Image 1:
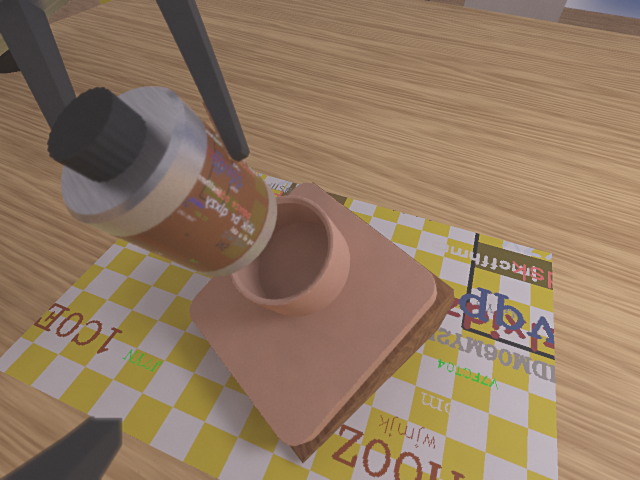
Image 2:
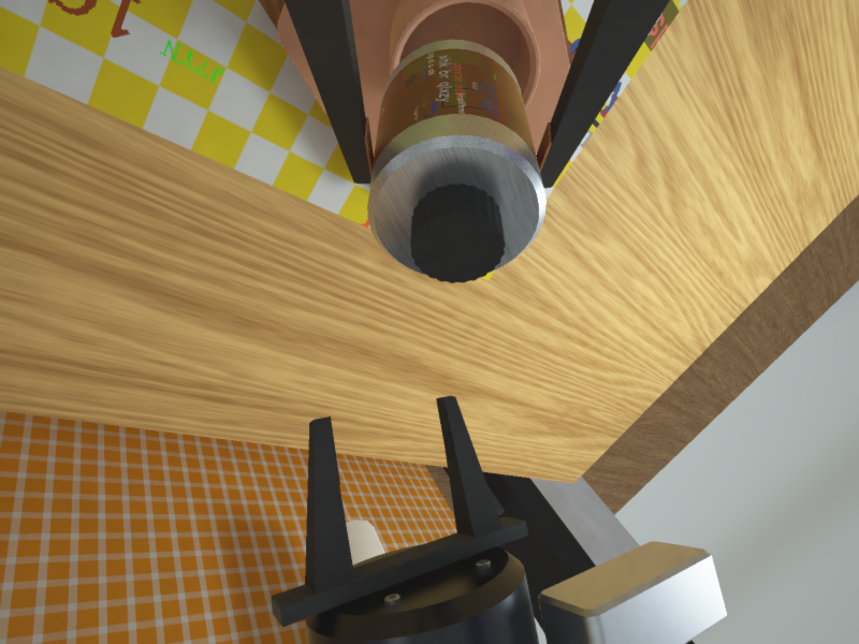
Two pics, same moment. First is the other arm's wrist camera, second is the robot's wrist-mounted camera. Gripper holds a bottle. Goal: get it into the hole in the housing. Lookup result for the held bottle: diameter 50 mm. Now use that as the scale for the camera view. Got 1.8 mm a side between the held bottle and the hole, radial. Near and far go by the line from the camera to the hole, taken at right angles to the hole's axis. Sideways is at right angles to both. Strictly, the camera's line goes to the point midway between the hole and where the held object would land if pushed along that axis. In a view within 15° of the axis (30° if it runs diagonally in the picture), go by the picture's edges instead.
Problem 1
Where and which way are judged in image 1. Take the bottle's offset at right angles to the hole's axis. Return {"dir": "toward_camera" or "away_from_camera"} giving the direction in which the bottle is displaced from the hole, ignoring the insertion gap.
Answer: {"dir": "away_from_camera"}

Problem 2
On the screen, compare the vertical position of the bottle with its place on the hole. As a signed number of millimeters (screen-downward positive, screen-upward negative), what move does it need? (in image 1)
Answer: -4.7 mm

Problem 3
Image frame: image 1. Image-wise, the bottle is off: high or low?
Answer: Low

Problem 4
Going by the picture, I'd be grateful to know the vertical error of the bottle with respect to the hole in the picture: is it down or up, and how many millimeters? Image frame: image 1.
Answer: Down, 4.7 mm

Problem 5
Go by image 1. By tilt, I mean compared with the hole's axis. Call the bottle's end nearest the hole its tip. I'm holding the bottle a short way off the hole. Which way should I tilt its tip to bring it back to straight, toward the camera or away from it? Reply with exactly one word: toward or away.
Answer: away

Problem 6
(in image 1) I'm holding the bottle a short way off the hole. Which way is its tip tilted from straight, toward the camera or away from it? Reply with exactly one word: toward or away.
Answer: toward
